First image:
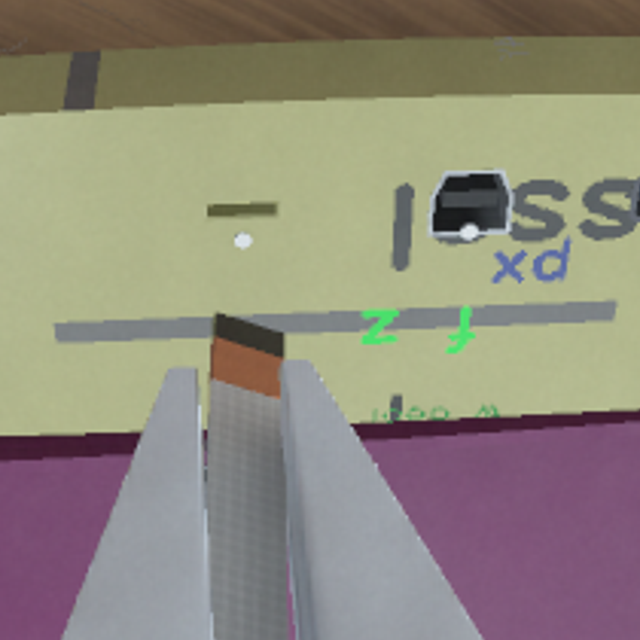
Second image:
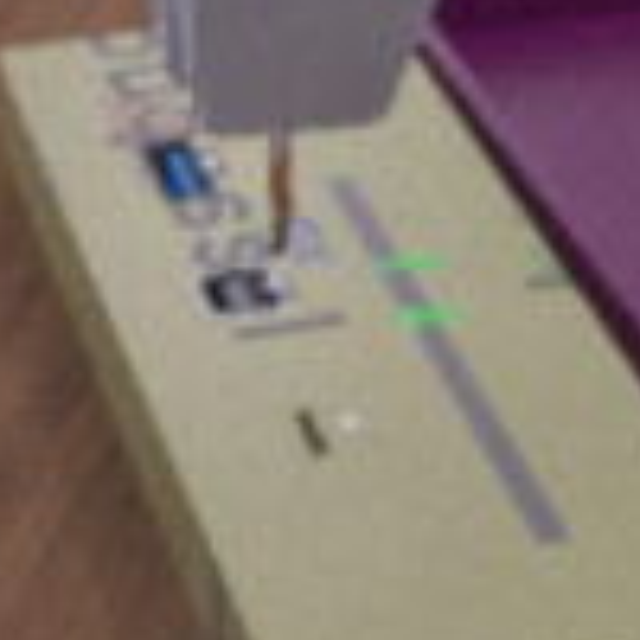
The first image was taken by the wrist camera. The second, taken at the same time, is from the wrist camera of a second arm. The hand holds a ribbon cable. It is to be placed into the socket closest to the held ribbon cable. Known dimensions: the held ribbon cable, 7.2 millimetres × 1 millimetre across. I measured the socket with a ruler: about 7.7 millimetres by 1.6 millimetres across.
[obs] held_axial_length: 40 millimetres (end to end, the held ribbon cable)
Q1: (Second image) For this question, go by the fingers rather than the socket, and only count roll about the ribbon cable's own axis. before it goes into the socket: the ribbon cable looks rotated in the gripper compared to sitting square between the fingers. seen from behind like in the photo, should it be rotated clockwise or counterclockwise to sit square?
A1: counterclockwise
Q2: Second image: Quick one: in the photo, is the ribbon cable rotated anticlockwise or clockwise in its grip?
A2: It's rotated clockwise in its grip.
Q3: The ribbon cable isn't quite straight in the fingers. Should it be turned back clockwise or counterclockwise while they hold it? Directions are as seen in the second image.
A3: It should be turned back counterclockwise, 23 degrees.
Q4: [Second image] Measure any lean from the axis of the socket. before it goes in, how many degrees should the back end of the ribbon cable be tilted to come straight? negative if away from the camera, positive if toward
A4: -3°
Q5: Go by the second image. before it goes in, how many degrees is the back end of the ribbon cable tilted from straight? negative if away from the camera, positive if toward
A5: +3°
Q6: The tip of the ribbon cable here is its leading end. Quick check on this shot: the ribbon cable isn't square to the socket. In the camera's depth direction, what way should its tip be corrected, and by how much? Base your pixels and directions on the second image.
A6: Toward the camera, 3°
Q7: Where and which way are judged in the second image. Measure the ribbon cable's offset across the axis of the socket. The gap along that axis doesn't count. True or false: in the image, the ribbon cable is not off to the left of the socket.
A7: False
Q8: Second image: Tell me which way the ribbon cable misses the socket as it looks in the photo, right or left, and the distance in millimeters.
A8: Left, 3 millimeters
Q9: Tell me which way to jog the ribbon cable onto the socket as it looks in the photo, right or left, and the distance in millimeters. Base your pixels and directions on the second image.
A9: Right, 3 millimeters
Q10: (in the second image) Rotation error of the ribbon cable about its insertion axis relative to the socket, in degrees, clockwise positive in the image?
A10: +23
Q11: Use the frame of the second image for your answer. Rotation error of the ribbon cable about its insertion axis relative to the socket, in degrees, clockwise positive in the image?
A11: +23
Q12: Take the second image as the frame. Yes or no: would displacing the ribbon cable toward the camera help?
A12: No
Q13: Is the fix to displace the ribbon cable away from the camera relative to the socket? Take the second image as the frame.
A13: Yes
